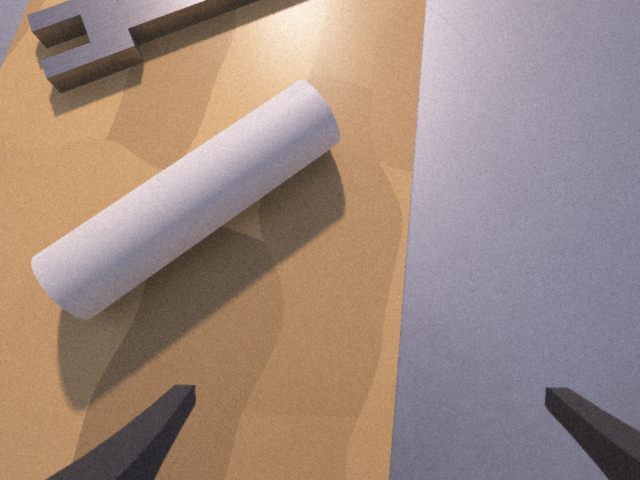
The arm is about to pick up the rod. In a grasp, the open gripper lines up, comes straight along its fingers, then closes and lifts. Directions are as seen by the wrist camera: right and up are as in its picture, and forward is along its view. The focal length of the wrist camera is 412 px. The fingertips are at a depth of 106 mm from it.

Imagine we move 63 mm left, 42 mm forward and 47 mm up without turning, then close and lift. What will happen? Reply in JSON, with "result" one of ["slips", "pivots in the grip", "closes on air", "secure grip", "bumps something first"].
{"result": "slips"}
